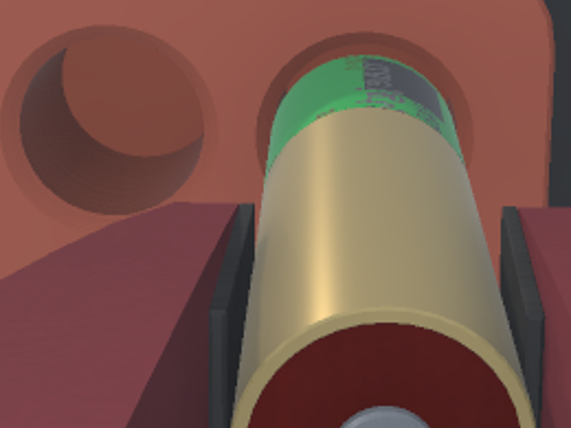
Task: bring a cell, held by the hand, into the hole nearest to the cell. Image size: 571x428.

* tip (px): x=363, y=144
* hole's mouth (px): x=364, y=138
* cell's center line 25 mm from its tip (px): x=368, y=221
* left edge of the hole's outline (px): x=271, y=134
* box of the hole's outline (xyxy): [272, 48, 457, 226]
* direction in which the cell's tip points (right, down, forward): [-0.04, -0.19, 0.98]
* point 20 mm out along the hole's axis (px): x=362, y=194
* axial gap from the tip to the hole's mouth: 2.4 mm
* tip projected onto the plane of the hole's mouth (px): x=363, y=137

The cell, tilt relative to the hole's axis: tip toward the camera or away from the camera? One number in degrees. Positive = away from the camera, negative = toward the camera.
-1

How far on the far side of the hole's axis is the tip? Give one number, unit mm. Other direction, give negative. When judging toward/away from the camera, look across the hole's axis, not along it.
-0.1

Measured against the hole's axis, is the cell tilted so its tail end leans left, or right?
right
